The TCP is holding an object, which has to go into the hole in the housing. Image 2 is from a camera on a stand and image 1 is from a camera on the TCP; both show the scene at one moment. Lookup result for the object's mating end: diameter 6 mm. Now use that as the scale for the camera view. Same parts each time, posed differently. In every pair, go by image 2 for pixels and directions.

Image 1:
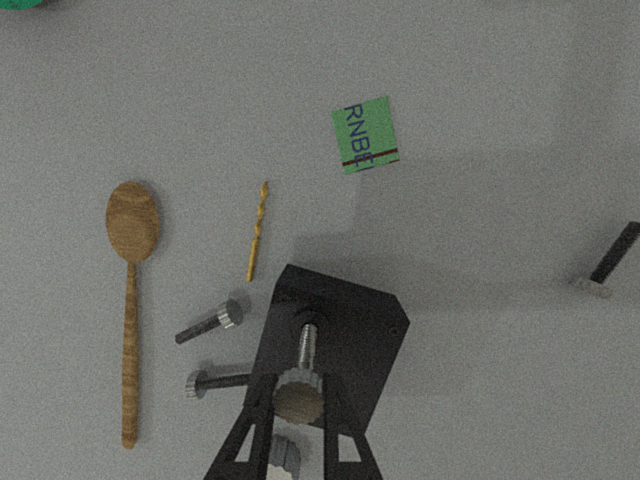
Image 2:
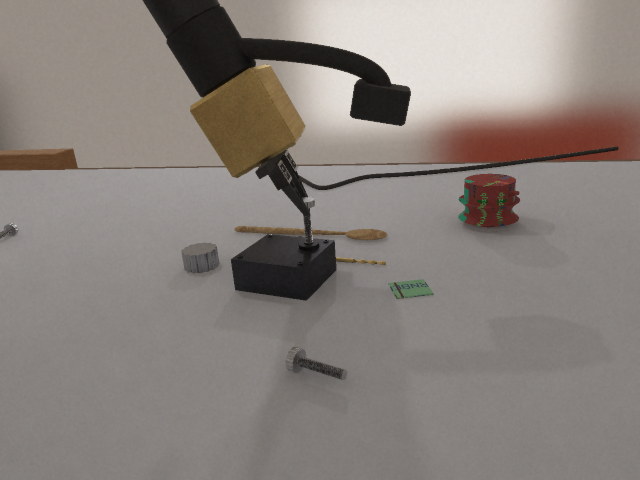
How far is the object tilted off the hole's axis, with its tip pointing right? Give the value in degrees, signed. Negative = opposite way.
0
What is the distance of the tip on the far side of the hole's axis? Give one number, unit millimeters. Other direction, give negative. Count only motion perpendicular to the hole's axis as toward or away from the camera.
0
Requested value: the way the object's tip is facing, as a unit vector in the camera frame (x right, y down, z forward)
[0.07, 0.93, 0.35]

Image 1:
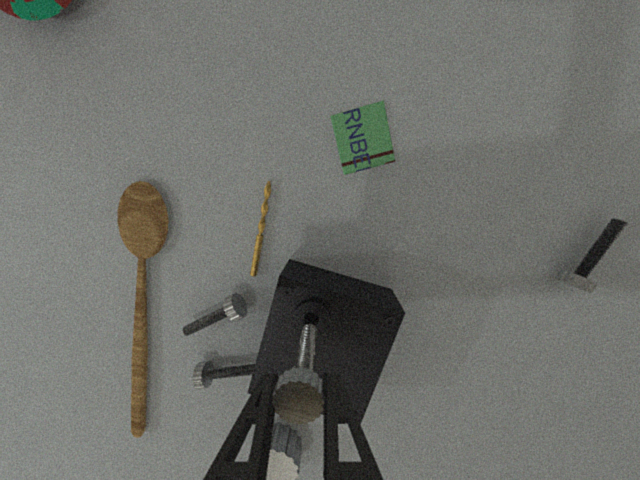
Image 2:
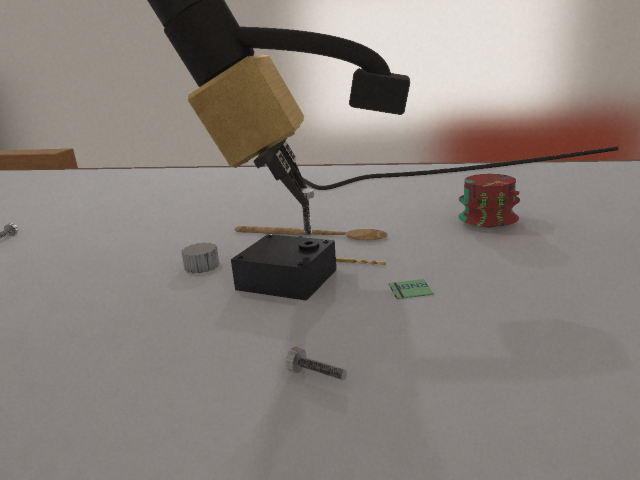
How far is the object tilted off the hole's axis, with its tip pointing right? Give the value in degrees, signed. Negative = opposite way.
0
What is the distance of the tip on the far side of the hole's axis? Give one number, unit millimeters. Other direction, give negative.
0
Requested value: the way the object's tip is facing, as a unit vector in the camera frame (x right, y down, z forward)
[0.07, 0.93, 0.35]

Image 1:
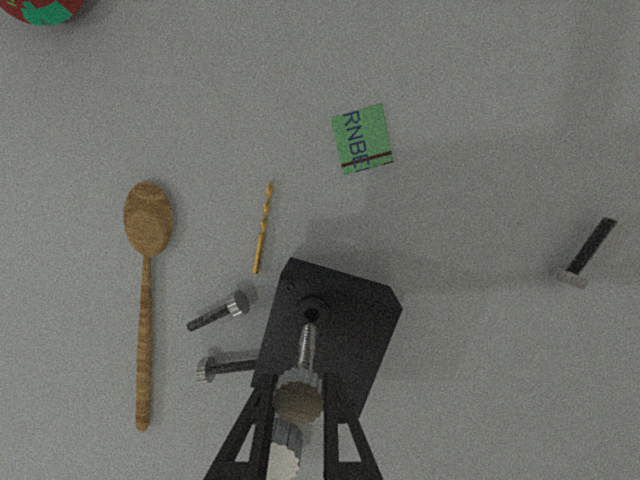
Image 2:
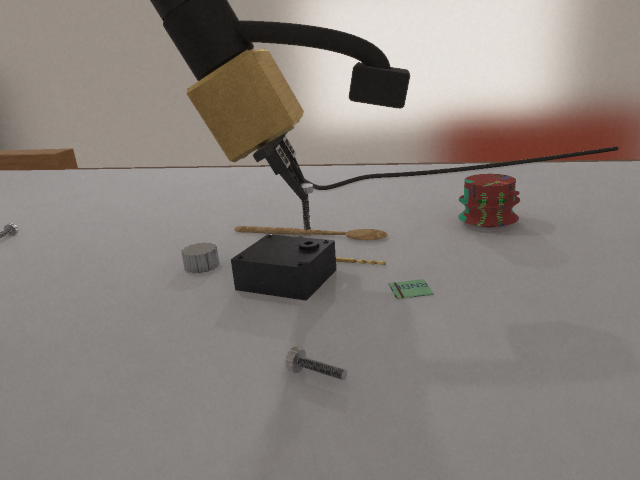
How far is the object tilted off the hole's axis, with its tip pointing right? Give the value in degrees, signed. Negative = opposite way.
0
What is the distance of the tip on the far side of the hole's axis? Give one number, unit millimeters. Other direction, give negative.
0
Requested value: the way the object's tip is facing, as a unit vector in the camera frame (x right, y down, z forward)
[0.07, 0.93, 0.35]

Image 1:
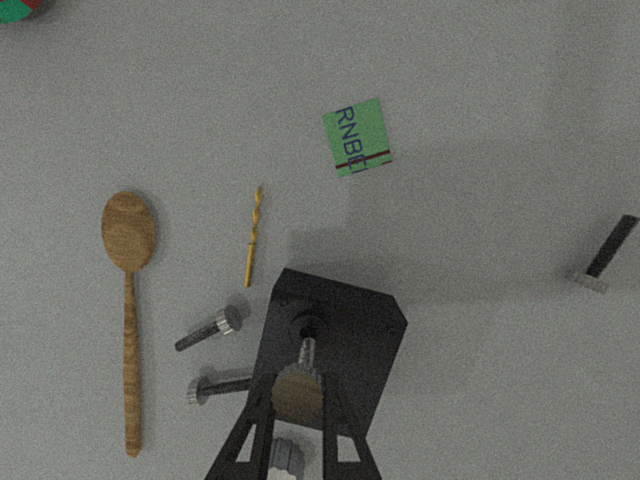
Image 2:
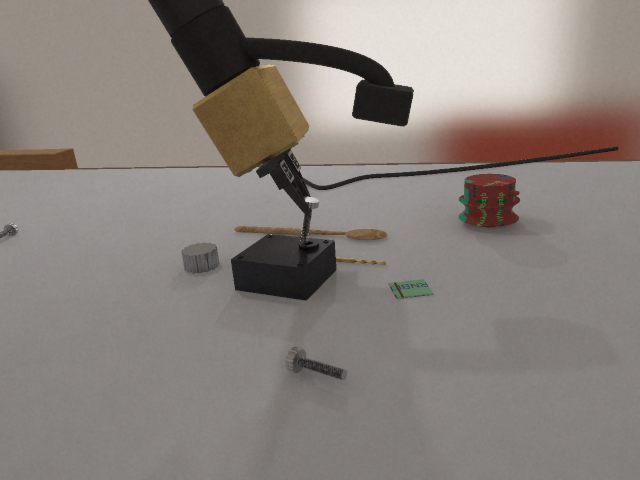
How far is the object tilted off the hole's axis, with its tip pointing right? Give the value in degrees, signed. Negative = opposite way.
-12
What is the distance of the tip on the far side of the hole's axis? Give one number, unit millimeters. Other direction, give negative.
0
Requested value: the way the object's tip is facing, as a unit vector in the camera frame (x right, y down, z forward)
[-0.15, 0.92, 0.37]

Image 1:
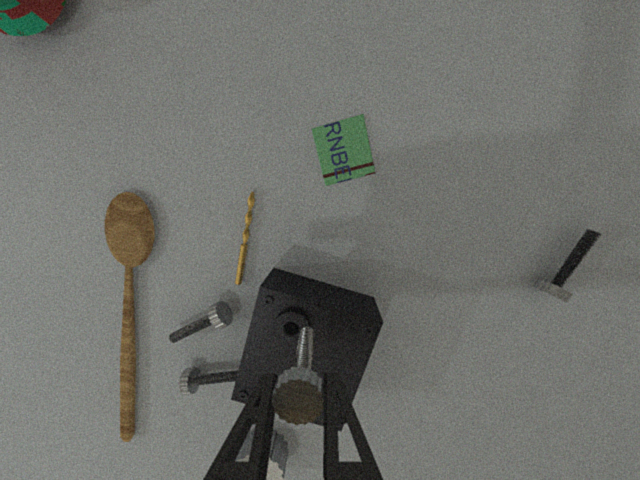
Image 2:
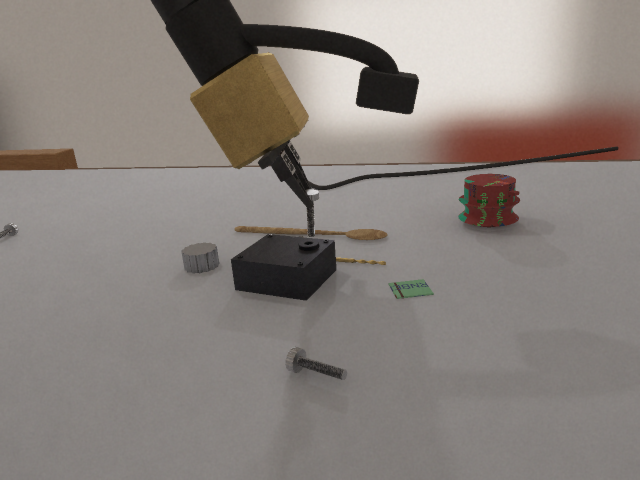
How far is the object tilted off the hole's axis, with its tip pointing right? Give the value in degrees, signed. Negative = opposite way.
-2
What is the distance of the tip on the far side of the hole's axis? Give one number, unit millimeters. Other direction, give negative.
-9
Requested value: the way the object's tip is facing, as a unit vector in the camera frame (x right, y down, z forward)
[0.03, 0.92, 0.38]
